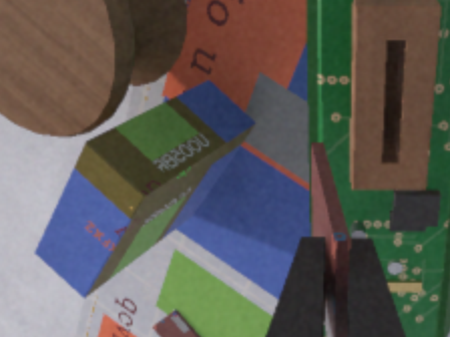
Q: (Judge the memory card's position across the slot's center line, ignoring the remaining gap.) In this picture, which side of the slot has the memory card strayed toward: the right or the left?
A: It has strayed toward the left.
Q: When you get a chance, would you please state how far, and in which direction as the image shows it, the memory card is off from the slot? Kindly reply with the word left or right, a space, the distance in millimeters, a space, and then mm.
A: left 15.2 mm
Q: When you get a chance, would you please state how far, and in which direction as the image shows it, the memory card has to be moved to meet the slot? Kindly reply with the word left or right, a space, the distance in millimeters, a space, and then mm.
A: right 15.2 mm
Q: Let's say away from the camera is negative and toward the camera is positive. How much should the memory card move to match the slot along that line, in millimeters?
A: +12.3 mm
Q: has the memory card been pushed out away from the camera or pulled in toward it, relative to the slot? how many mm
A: pushed out away from the camera, 12.3 mm
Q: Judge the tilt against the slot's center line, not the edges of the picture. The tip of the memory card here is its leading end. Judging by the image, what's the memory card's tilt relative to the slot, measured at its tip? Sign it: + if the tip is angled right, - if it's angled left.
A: -7.7°
